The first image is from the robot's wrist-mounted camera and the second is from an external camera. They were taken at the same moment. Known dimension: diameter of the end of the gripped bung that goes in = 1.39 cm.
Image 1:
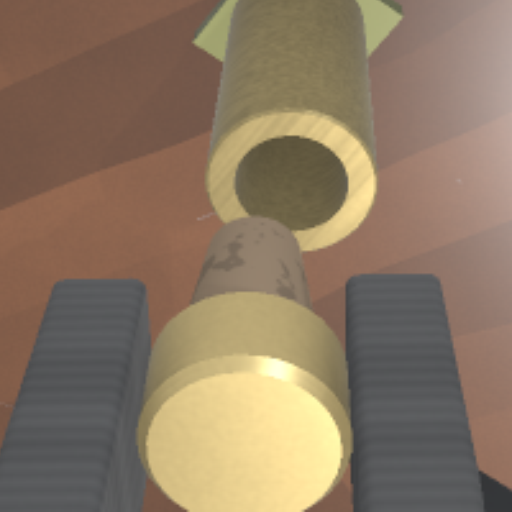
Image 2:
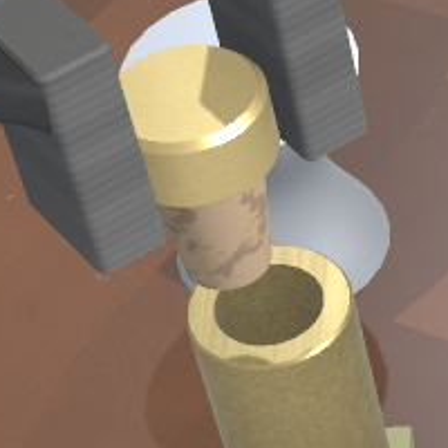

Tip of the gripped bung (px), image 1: (254, 255)
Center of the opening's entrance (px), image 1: (291, 184)
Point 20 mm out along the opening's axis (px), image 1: (286, 300)
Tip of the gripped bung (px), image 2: (229, 260)
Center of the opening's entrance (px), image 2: (268, 304)
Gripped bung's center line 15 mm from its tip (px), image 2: (204, 170)
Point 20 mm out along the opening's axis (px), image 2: (238, 194)
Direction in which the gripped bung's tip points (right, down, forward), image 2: [0.03, 0.65, 0.76]
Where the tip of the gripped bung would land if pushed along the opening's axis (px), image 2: (247, 323)
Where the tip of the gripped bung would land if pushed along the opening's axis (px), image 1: (259, 190)

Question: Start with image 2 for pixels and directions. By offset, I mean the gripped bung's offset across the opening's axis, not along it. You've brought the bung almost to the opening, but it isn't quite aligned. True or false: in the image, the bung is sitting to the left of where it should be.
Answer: True

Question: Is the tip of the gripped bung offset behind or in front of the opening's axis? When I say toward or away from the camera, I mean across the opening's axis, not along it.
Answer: In front

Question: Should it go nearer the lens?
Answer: No

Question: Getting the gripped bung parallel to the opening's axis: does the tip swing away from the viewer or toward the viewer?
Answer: Away

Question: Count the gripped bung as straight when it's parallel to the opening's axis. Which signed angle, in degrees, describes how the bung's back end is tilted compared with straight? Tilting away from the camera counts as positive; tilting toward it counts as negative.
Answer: +3°

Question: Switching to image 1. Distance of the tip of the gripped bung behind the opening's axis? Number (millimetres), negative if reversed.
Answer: 1.3
